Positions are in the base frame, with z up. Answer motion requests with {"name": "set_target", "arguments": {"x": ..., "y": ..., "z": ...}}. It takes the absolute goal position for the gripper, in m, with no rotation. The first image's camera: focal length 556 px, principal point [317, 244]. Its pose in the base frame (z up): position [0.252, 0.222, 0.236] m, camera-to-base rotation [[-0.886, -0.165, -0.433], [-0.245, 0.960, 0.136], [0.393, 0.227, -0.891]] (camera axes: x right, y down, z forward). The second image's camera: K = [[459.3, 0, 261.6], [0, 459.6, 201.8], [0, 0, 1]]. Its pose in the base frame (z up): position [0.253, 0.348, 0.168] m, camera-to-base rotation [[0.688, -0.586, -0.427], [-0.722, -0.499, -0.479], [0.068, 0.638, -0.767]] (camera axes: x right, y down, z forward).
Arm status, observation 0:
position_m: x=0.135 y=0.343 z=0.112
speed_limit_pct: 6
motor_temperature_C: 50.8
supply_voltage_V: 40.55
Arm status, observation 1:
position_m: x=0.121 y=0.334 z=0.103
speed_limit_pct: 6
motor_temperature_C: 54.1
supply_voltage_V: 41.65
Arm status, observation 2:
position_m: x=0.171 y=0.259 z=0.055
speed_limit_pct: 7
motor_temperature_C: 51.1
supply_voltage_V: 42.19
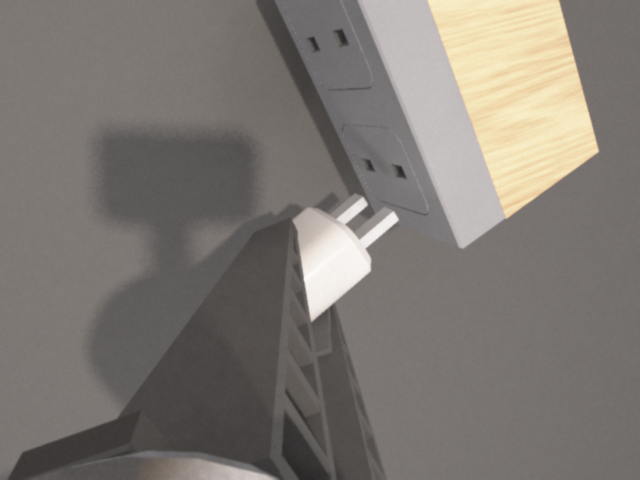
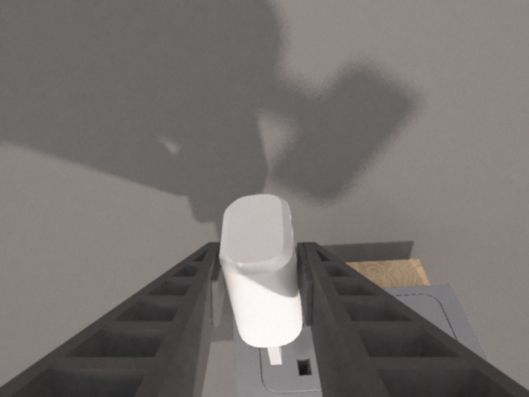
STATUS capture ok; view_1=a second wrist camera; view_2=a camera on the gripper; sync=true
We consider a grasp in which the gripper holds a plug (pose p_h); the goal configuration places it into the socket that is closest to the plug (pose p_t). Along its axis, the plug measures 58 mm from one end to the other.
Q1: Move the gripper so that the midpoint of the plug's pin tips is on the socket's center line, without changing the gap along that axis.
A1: {"name": "set_target", "arguments": {"x": 0.178, "y": 0.251, "z": 0.054}}
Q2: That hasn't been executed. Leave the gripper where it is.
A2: {"name": "set_target", "arguments": {"x": 0.171, "y": 0.259, "z": 0.055}}
